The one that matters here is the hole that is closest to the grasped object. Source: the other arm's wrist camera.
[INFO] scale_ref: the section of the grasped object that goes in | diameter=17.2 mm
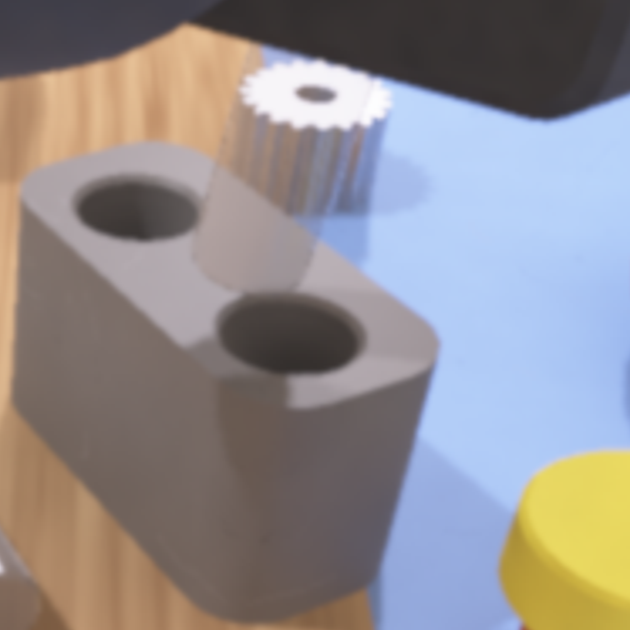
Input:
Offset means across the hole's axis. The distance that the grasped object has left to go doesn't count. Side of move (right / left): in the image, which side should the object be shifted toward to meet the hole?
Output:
Right
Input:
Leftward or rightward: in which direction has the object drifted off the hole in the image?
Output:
Leftward
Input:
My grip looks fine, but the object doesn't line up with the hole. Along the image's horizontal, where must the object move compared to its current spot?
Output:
To the right of it.
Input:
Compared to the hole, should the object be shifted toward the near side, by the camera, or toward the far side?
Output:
Toward the near side, 3.2 mm.
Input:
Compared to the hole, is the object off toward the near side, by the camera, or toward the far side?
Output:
Toward the far side, 3.2 mm.
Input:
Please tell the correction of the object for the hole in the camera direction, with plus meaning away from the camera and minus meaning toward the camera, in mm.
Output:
-3.2 mm
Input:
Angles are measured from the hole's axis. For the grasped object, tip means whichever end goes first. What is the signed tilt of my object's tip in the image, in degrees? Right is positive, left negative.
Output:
-8°
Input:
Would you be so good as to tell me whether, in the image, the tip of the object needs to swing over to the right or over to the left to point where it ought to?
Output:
It needs to swing 8° over to the right.
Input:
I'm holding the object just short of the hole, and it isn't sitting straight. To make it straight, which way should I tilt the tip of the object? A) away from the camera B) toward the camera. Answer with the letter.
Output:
B
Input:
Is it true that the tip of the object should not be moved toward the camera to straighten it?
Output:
No
